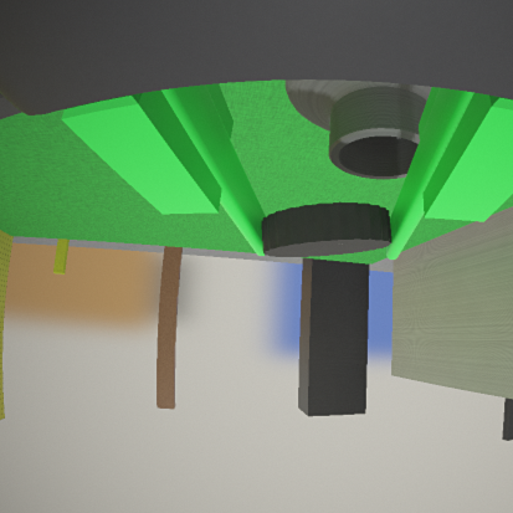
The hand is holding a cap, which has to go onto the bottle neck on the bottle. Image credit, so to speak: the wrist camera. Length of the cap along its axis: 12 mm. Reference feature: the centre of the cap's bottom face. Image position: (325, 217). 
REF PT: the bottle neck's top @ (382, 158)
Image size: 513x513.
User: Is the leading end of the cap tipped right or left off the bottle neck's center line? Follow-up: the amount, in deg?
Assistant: left, 5.9°

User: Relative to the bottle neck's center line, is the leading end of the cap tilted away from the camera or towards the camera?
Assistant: towards

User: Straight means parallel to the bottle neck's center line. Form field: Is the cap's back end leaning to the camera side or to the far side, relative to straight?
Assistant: The back end leans 7.1° to the far side.

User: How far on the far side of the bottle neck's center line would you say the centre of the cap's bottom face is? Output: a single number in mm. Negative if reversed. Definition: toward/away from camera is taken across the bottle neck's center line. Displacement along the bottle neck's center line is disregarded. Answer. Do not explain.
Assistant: +7.4

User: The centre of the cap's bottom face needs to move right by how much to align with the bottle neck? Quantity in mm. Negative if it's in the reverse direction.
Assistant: +20.3

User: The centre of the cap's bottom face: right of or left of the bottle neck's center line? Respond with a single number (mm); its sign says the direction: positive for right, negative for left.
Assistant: -20.3
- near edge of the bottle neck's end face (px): (387, 131)
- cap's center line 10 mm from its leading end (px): (327, 245)
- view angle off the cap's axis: 78.6°
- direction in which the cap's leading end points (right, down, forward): [-0.08, -1.00, 0.01]
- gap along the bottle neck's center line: 21.0 mm
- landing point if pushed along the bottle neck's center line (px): (327, 165)
